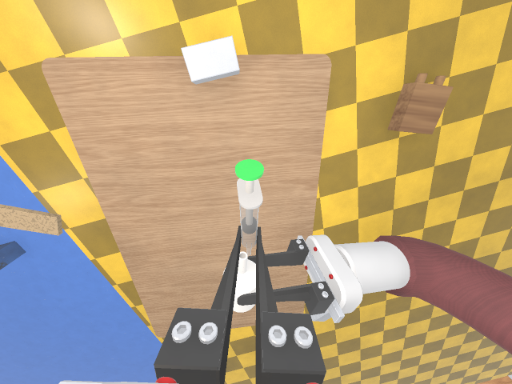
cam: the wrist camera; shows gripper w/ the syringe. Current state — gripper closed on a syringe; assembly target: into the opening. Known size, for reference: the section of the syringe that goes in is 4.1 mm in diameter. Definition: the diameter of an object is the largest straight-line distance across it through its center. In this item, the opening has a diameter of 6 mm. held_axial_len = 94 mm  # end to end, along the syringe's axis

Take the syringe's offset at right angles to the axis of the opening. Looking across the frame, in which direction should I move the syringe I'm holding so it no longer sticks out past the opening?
To the left.
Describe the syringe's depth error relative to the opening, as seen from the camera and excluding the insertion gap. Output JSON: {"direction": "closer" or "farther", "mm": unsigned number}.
{"direction": "closer", "mm": 6.3}
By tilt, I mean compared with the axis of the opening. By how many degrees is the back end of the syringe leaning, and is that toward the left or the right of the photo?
2°, toward the left.
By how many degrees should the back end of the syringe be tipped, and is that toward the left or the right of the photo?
2°, toward the right.
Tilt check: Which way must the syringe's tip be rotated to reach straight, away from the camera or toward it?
The tip must be rotated 14° toward the camera.
